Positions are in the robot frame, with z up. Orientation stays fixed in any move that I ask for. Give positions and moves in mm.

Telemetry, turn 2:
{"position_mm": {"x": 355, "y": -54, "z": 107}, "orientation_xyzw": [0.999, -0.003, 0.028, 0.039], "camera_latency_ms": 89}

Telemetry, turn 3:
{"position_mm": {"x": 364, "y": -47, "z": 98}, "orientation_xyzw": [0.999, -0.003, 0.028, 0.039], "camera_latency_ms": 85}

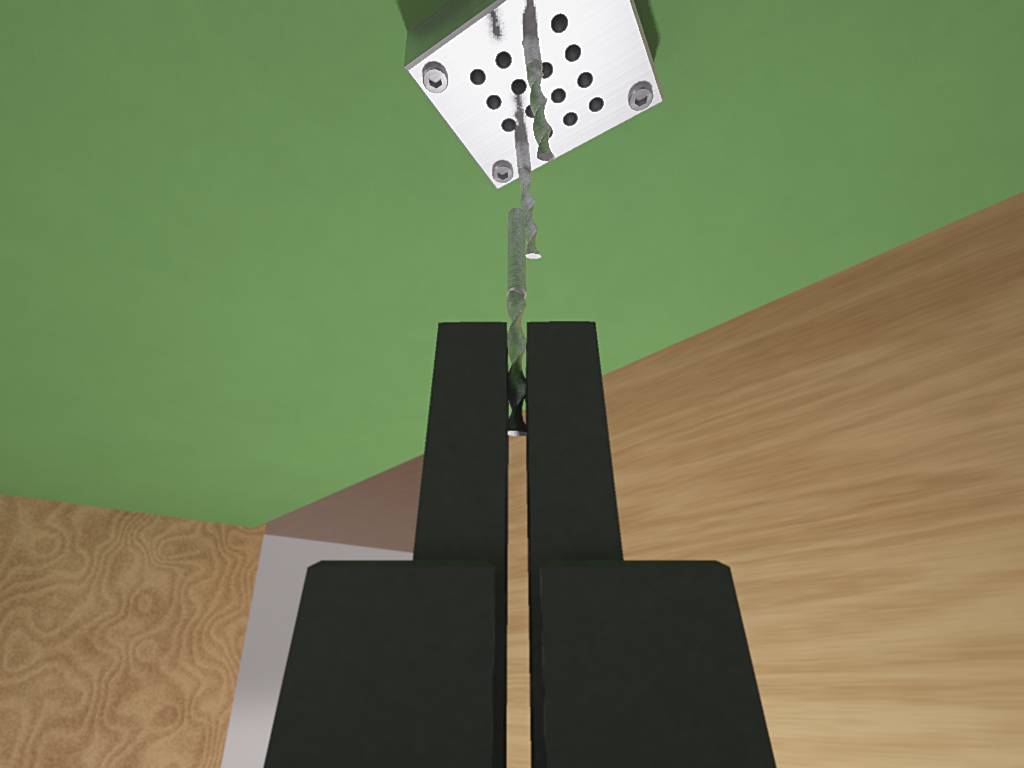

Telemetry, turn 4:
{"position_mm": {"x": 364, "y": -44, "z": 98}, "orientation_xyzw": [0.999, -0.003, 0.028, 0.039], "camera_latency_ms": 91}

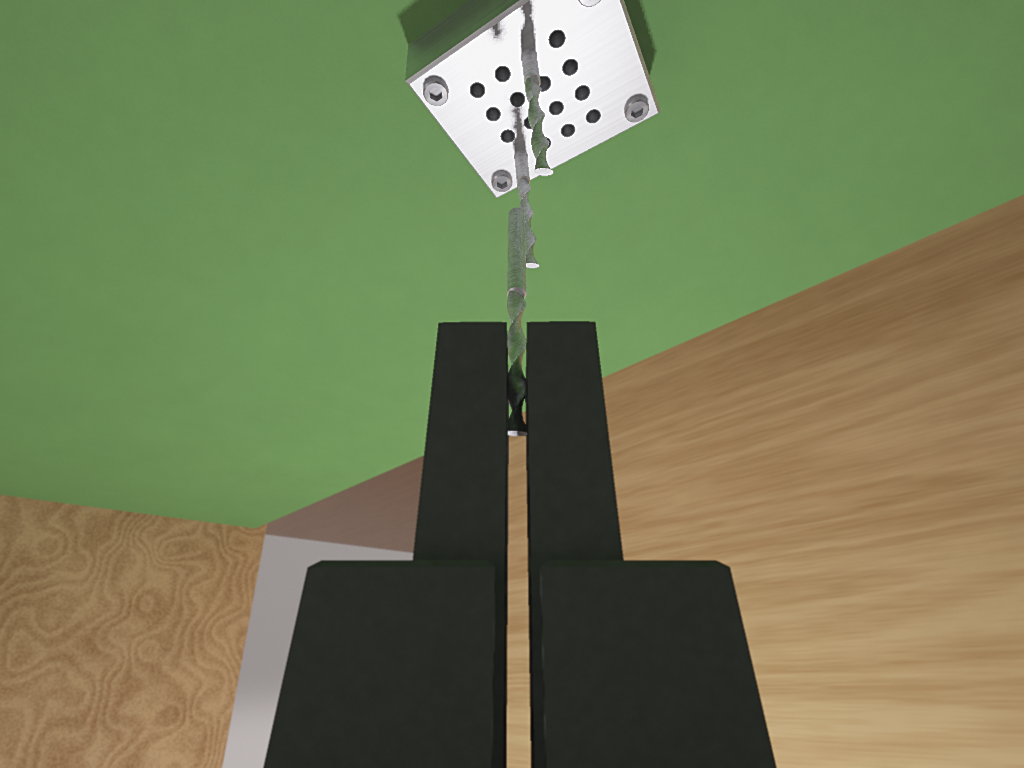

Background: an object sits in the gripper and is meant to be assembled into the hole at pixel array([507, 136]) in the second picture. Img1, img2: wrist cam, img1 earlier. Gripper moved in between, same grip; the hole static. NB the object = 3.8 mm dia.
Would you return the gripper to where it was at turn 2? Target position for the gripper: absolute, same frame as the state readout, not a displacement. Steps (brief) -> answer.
Now at {"x": 364, "y": -44, "z": 98}
Move by {"x": -9, "y": -10, "z": 9}
x: 364 - 9 = 355
y: -44 - 10 = -54
z: 98 + 9 = 107
Answer: {"x": 355, "y": -54, "z": 107}
